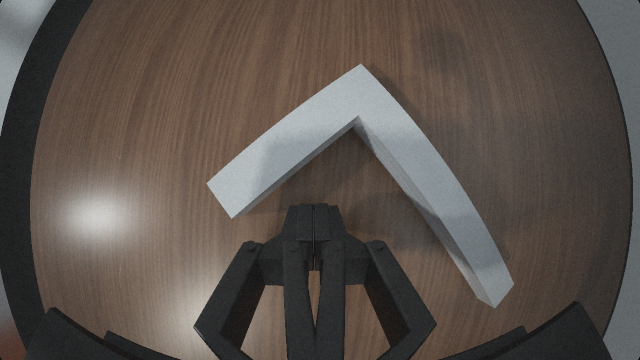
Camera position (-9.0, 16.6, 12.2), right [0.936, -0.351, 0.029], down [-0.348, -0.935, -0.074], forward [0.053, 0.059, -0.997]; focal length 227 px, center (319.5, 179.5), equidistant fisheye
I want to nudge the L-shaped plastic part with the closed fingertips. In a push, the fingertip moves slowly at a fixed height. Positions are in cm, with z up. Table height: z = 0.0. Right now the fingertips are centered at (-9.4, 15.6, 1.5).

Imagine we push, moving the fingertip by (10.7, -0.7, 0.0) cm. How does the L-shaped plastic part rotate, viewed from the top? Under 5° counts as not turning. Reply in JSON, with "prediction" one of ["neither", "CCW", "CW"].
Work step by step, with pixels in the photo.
The push goes from (313, 219) to (486, 160).
In the photo, it goes mostly right.
The center of mass is at (397, 186).
The push's line passes through the center of mass.
Pushing right, through the center of mass, slides it with almost no turn.
Answer: {"prediction": "neither"}
